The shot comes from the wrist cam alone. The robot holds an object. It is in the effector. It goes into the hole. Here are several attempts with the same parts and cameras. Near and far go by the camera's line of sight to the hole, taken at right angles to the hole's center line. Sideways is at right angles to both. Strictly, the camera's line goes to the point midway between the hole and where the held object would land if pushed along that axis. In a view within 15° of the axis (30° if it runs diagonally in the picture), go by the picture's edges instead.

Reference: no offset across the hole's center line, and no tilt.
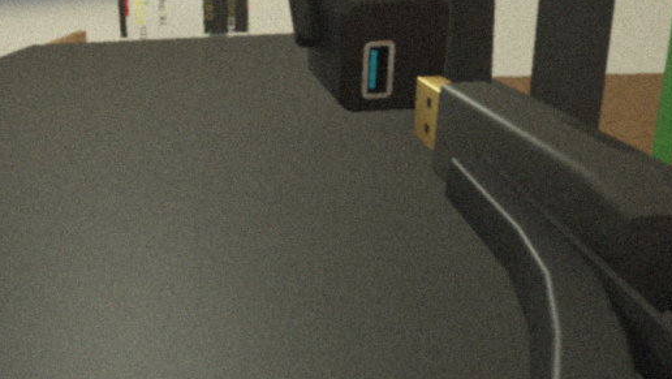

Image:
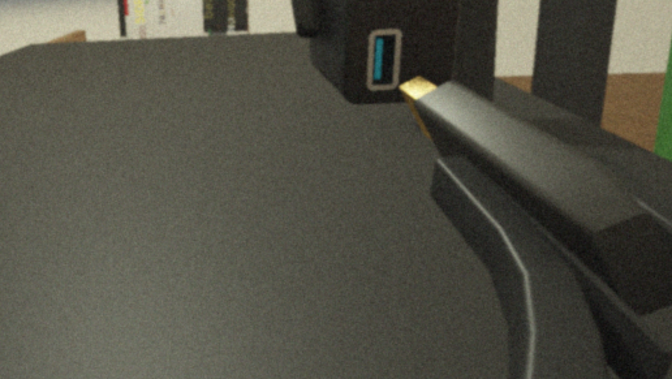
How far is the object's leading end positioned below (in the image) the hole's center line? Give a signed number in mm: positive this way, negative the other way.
4.1
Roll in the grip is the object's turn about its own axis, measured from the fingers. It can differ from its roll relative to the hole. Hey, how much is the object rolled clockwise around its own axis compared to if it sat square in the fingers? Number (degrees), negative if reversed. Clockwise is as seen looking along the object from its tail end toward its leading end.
-28
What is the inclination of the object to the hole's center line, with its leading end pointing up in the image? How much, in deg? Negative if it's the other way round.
0
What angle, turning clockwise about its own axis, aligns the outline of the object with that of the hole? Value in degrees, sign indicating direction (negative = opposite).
28

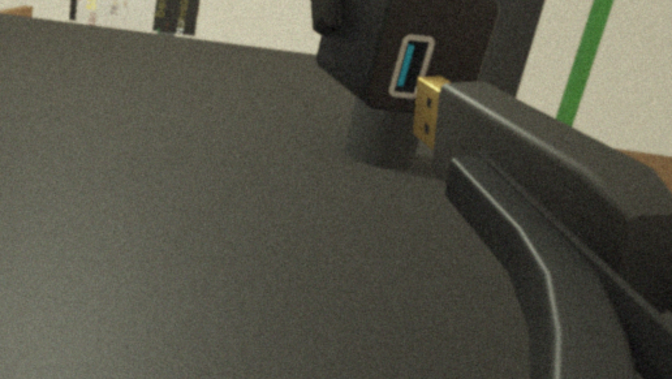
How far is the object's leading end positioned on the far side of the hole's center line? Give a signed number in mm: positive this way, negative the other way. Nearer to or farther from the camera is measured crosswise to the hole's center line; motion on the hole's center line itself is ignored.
-2.1
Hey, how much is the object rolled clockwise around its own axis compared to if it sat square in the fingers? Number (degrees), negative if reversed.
0
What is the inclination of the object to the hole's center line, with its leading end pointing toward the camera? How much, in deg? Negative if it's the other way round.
-4
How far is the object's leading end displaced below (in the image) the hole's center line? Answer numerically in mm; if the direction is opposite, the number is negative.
5.1
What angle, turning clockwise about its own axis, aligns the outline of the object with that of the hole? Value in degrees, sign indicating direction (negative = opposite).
11

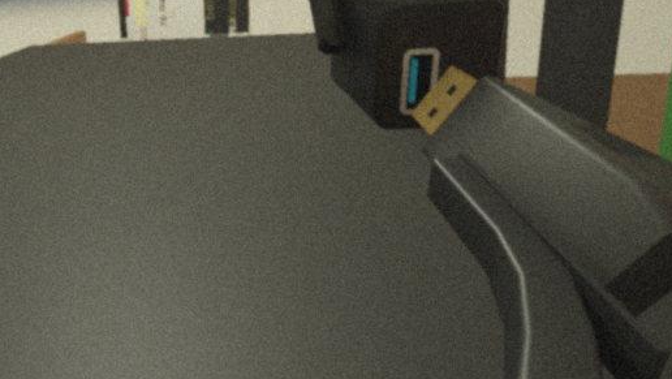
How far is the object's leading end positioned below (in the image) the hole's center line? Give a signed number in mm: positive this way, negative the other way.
0.0
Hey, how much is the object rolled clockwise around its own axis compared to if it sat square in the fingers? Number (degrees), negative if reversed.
31
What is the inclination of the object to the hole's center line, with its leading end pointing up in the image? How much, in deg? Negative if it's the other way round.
5
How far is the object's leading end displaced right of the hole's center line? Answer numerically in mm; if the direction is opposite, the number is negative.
0.0
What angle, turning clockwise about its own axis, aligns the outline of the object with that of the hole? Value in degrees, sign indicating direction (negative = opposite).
-32

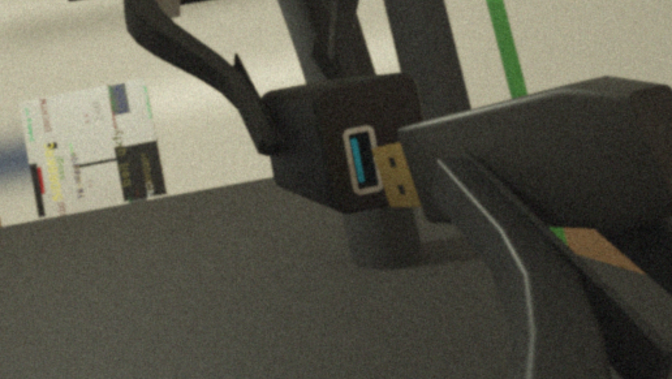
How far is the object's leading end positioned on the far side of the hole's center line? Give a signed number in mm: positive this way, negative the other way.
0.9
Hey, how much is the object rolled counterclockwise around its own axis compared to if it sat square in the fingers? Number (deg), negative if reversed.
11
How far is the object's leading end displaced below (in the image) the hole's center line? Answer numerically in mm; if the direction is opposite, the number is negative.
2.0
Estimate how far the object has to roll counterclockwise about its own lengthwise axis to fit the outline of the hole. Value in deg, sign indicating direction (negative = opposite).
-1

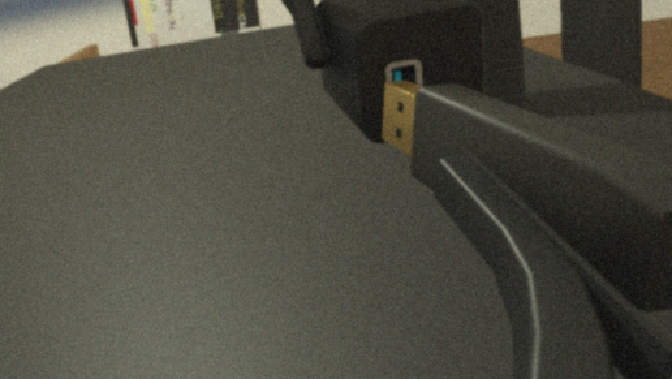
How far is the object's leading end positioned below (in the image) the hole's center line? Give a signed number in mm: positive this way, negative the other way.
1.1
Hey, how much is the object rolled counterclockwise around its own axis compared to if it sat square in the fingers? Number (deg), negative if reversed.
0
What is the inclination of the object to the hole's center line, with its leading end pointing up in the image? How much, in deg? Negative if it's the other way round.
-2
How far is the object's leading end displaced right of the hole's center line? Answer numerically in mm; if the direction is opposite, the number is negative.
-5.0
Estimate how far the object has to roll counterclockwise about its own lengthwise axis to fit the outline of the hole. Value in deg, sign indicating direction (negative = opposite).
7

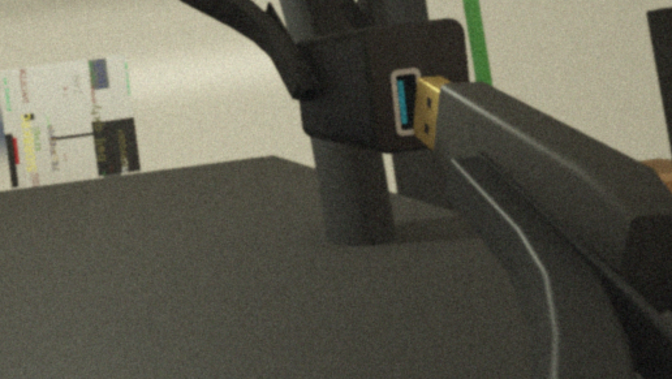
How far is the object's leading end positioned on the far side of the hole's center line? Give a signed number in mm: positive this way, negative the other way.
-4.0
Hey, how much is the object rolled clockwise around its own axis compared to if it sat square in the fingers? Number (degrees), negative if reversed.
0
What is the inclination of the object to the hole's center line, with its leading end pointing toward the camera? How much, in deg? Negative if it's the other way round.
-12
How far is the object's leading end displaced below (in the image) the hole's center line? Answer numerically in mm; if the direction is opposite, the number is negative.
0.5
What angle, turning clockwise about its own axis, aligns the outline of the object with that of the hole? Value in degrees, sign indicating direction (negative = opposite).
-2

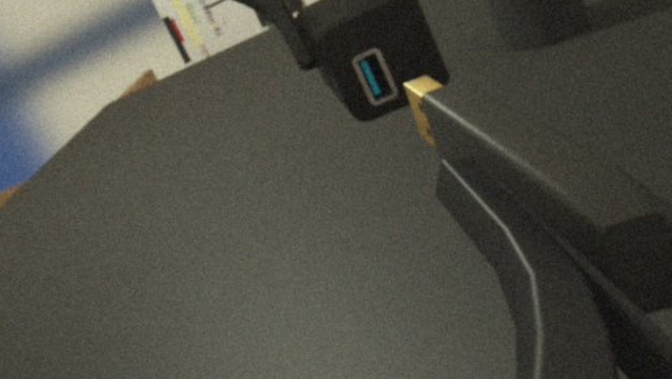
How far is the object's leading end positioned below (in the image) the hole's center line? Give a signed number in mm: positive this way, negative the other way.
-2.5
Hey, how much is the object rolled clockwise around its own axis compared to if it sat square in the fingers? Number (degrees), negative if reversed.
-20
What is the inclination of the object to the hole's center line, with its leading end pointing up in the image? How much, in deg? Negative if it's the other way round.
1
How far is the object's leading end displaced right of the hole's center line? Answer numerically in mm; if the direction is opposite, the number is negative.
-0.4
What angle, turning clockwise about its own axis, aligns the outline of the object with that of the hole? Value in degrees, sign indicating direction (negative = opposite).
-4
